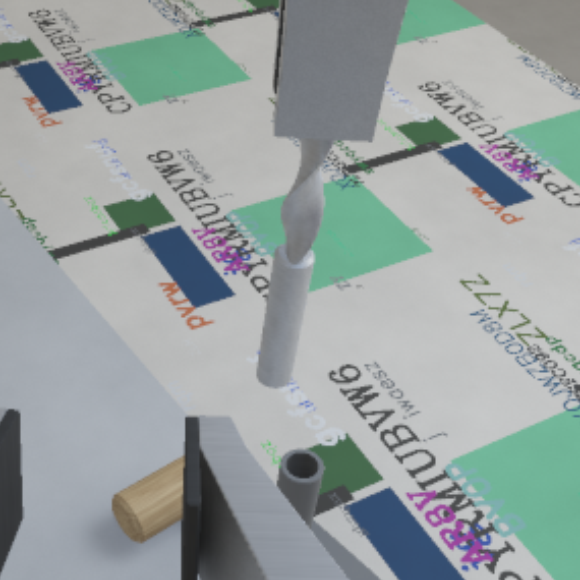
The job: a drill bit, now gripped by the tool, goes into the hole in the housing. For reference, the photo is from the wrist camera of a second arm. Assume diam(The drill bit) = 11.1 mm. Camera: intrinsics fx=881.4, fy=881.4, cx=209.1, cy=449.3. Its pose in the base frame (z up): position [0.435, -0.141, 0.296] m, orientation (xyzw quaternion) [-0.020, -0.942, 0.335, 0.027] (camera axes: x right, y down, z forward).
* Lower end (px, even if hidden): [273, 377]
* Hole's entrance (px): [302, 465]
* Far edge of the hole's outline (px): [304, 452]
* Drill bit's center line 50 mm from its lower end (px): [295, 248]
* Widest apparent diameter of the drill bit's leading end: 28 px
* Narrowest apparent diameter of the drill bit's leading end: 20 px
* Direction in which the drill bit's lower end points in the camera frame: [-0.06, 0.63, 0.78]
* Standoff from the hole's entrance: 0.0432 m
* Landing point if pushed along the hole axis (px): [261, 463]
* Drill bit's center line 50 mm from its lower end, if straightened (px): [290, 248]
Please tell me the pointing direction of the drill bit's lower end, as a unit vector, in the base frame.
[0.03, 0.00, -1.00]
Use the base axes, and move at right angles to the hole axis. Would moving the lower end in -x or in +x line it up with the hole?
-x
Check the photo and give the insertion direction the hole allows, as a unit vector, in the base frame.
[0.00, 0.00, -1.00]
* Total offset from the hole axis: 0.0142 m
